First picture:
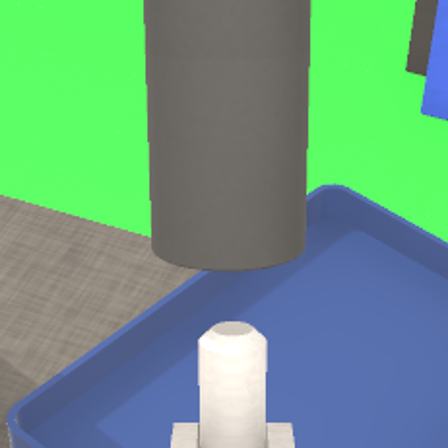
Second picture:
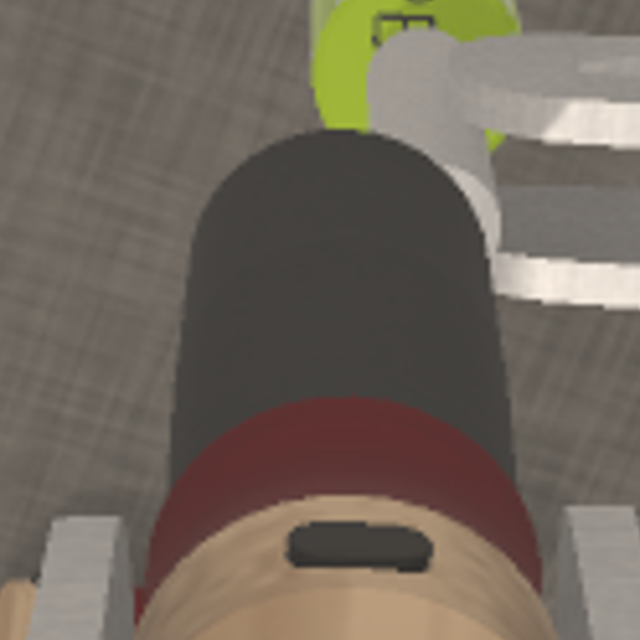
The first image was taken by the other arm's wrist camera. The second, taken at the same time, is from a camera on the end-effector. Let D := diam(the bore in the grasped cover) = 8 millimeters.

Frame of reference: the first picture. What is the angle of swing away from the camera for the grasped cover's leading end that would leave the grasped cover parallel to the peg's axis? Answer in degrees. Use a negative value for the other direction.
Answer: 0.1
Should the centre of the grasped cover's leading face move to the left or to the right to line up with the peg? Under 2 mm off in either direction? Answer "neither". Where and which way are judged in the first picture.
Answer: neither
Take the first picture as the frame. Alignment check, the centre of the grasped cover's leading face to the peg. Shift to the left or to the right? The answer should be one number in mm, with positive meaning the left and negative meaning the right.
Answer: -0.5
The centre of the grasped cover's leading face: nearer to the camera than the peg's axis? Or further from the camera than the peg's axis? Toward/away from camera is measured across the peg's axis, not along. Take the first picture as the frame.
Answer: further
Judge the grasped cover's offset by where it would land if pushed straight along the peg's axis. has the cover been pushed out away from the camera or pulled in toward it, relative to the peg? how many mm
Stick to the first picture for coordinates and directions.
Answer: pushed out away from the camera, 5.9 mm
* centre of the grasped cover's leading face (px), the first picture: [228, 248]
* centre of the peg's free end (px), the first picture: [232, 328]
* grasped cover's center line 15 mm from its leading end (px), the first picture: [227, 109]
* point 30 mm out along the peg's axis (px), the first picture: [232, 40]
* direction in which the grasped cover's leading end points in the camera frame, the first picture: [0.00, 0.89, 0.46]
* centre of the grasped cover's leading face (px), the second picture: [338, 274]
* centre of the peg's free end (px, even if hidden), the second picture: [438, 234]
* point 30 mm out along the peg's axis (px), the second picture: [458, 406]
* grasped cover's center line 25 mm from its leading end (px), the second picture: [341, 426]
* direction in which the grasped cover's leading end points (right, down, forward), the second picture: [0.00, -0.42, 0.91]
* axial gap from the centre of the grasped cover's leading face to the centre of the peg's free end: 7.2 mm
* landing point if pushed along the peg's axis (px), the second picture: [338, 237]
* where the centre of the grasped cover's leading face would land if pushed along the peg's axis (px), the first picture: [228, 310]
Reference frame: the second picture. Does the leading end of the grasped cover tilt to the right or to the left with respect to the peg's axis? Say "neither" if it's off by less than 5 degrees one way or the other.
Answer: neither
